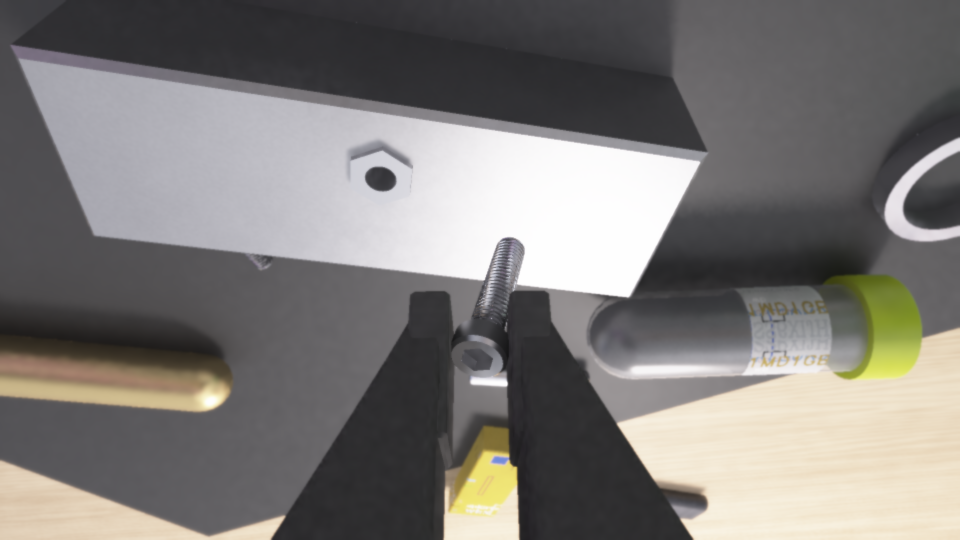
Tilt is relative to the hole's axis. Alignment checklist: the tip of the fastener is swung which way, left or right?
right

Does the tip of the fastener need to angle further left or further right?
Further left

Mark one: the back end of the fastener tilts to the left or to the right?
left

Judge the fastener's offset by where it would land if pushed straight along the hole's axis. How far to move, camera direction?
3.7 mm away from the camera.

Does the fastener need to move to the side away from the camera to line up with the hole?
Yes

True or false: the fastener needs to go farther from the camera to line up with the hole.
True

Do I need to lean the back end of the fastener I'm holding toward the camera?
No.

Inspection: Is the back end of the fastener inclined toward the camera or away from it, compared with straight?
The back end is inclined 6.5° toward the camera.

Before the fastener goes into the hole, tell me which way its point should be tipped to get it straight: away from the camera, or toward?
Toward

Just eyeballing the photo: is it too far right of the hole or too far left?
It's too far right.

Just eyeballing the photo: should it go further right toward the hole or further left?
It should go further left.
